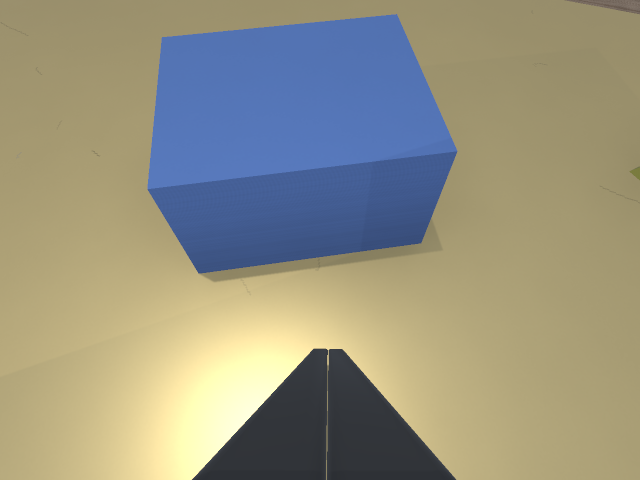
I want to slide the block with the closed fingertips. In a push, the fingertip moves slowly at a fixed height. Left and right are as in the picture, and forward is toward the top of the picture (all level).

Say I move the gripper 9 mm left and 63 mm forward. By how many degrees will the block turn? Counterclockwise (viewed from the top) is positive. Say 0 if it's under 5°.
0

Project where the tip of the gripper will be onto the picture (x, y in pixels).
[301, 184]

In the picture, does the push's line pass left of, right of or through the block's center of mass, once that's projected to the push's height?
Through it

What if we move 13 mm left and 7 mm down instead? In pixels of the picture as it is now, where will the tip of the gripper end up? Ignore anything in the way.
[284, 366]

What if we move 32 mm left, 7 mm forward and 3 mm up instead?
[214, 330]

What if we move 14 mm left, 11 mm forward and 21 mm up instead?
[270, 292]

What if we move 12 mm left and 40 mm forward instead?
[291, 238]
